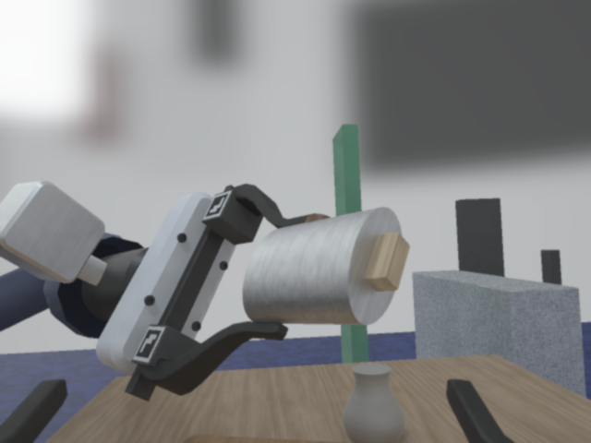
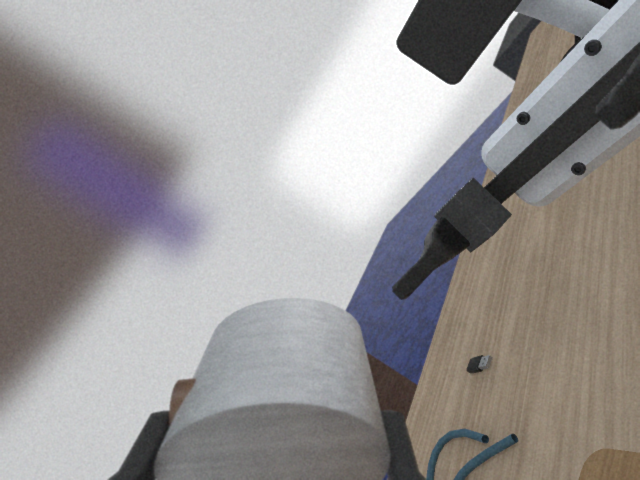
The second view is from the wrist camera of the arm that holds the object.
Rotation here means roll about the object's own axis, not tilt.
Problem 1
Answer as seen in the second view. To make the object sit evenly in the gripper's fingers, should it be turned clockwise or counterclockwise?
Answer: clockwise
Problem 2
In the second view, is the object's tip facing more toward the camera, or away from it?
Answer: away
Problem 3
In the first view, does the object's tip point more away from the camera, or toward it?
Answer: toward
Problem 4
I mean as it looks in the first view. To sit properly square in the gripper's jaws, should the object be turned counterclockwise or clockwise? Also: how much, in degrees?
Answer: 4° counterclockwise
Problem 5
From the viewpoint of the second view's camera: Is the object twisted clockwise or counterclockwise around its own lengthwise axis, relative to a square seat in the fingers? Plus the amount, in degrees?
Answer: 4° counterclockwise
